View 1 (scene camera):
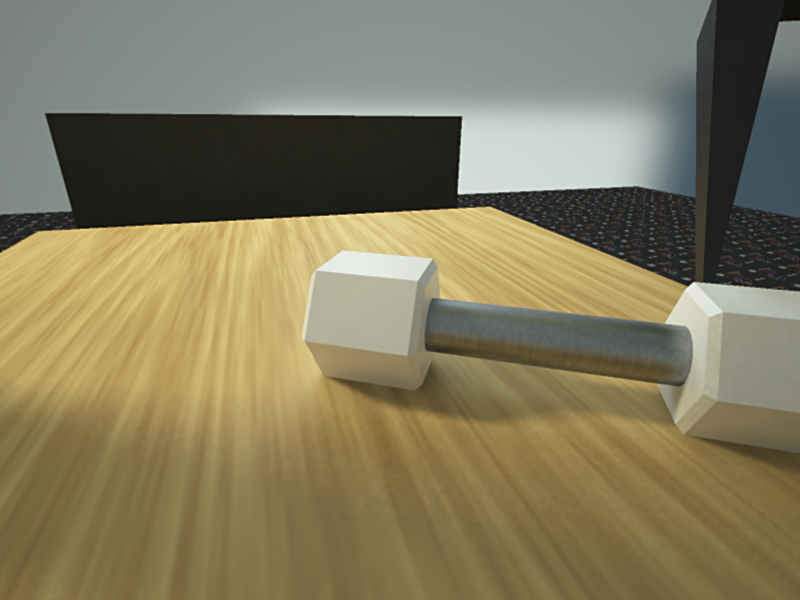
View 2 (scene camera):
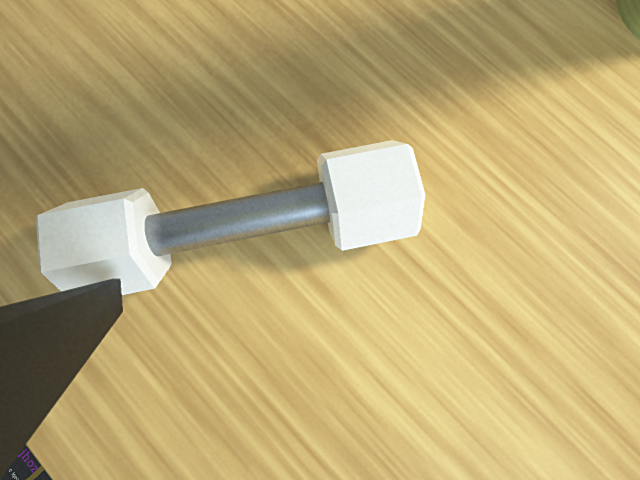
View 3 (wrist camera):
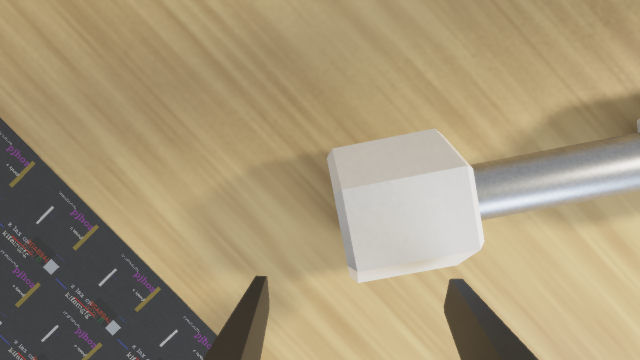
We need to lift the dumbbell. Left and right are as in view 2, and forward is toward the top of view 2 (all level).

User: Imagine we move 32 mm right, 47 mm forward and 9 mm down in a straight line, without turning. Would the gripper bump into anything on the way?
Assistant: Yes
